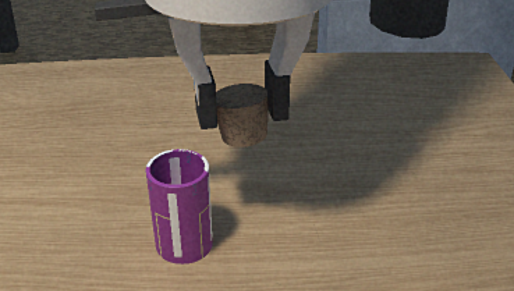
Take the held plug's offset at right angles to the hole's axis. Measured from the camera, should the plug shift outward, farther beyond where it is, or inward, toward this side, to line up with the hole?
Inward
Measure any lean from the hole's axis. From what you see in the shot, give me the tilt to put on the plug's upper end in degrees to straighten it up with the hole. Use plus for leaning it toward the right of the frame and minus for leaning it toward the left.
6°
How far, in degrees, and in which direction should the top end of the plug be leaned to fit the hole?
6° to the right
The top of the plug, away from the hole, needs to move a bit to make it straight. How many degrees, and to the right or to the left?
6° to the right
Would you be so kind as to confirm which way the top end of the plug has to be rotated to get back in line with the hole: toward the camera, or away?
Toward
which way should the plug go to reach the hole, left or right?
left
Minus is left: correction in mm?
-33.9 mm
